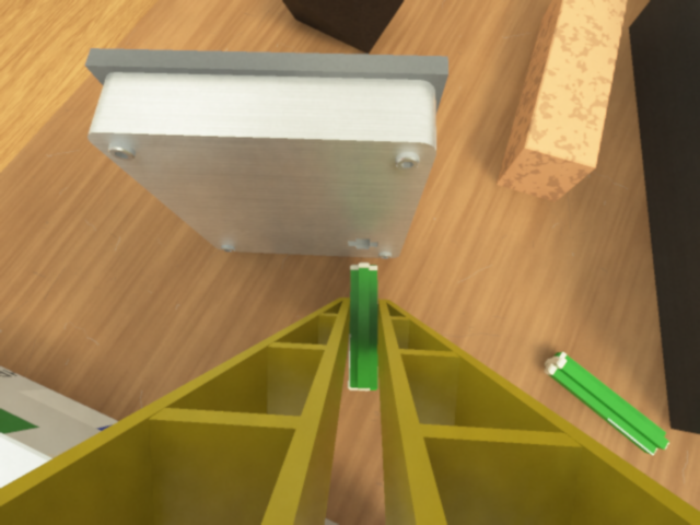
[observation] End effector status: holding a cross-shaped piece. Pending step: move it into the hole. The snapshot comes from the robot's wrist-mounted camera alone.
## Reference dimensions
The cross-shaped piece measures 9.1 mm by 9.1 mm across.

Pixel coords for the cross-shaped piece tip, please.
[364, 265]
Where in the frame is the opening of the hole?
[362, 244]
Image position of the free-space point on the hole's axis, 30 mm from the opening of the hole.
[359, 331]
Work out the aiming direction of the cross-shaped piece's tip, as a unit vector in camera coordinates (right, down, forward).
[0.02, -0.96, 0.29]
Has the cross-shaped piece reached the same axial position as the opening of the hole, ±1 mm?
no
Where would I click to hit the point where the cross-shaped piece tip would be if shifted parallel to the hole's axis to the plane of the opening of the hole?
[365, 244]
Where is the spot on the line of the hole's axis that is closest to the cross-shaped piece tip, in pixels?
[362, 265]
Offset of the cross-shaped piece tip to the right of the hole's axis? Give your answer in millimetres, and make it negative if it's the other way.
0.7
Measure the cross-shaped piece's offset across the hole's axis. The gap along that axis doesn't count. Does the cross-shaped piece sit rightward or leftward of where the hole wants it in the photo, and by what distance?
Rightward, 0.7 mm
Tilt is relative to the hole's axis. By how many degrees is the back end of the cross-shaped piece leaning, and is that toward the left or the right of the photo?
2°, toward the right.
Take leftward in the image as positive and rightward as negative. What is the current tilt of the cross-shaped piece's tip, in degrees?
2°
